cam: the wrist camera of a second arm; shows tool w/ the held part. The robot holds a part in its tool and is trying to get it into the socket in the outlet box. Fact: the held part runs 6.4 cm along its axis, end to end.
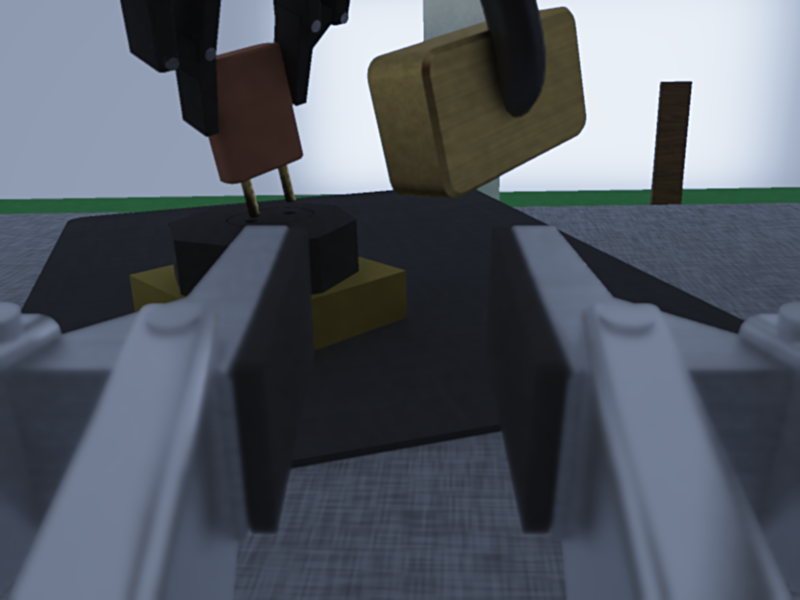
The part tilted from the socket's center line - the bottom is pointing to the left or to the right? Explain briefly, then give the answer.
Bottom at (273, 208)
50 mm back along its center line: (243, 88)
If it were straight, that would be at (262, 85)
The difference has a component of 19.1 px to the left
At about 2.57 px/mm, that's 19.1 / 2.57 = 7.4 mm
Its rear end leans asin(7.4 / 50) = 9° that way, so its bottom points to the right
Answer: right
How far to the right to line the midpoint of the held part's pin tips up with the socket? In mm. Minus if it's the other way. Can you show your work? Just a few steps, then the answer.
Bottom at (273, 208), socket at (270, 216)
Gap along the axis ≈ 3.5 mm
Pushed straight in, it lands at (273, 216)
Its miss has a component of 2.9 px to the right
Scale that way ≈ 2.41 px/mm
Offset = 2.9 / 2.41 = 1.2 mm
Answer: -1.2
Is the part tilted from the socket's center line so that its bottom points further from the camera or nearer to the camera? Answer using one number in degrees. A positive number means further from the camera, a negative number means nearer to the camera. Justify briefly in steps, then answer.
If it were straight, the part would be seen about 78° from end-on
It's seen about 73° from end-on
Its rear end leans 78 - 73 = 5° nearer to the camera, so its bottom points further from the camera
Answer: 5
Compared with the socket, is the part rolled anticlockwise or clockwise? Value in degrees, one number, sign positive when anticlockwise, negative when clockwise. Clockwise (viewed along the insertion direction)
3
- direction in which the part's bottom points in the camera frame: [0.16, 0.89, 0.43]
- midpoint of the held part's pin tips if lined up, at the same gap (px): (270, 208)
